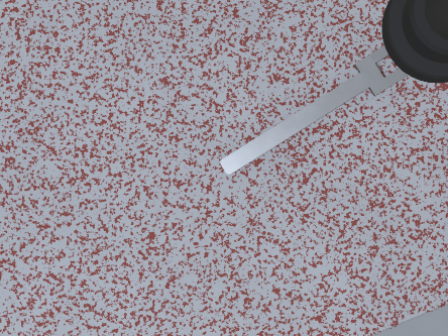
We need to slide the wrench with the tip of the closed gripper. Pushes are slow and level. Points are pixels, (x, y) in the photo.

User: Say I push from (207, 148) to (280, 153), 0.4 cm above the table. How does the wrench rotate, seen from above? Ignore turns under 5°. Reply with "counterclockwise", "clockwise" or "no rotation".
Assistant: counterclockwise
